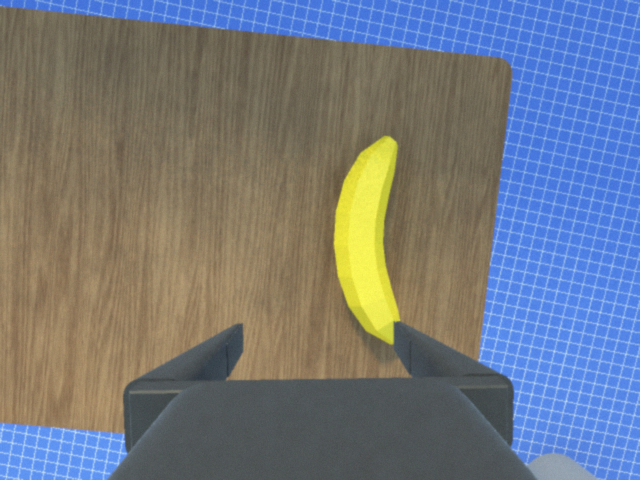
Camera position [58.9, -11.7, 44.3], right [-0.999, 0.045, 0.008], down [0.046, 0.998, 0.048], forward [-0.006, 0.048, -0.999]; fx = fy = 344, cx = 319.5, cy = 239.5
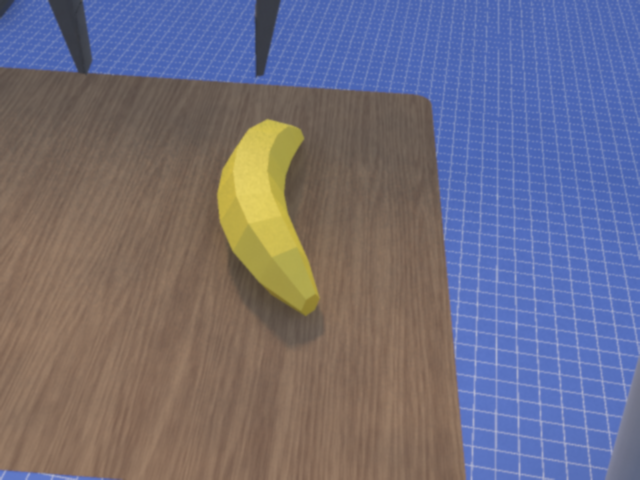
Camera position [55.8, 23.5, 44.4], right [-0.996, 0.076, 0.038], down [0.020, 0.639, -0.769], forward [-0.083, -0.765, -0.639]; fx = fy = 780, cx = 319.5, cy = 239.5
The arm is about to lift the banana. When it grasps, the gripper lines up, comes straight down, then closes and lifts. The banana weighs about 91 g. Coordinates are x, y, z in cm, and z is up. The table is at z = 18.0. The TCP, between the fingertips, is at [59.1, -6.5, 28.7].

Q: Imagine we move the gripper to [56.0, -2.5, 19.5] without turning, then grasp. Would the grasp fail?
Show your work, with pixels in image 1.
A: Open fingertips: [315, 347] and [409, 346]
Their height above the table: 1.5 cm
Way in: clear.
The fingers overlap it by 0.1 cm from their tips.
They meet a corner or a slope.
That's too steep for friction to hold.
Answer: Yes
